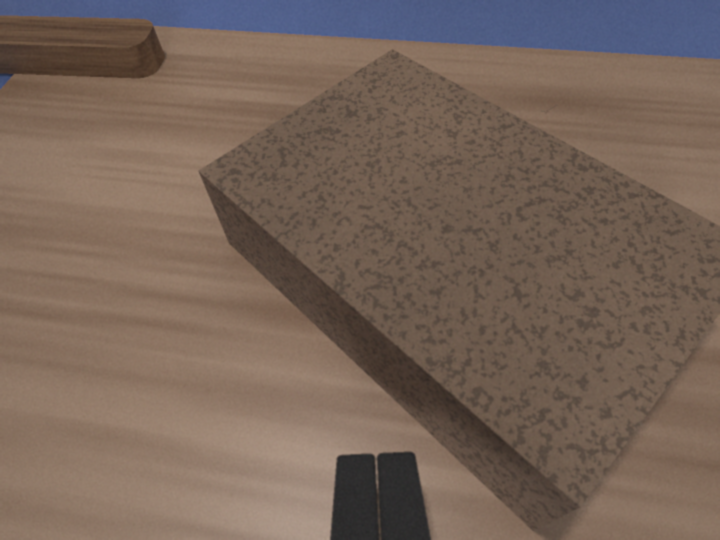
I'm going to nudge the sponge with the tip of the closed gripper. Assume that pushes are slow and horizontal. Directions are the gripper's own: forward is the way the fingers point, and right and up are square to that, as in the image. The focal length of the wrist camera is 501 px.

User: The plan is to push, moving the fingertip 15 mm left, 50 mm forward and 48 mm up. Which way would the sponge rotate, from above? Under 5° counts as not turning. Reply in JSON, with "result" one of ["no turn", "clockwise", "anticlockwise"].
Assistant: {"result": "clockwise"}

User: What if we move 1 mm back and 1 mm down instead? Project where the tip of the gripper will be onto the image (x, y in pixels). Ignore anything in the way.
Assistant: [377, 484]

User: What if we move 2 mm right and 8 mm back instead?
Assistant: [394, 508]

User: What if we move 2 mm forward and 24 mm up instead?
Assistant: [369, 337]
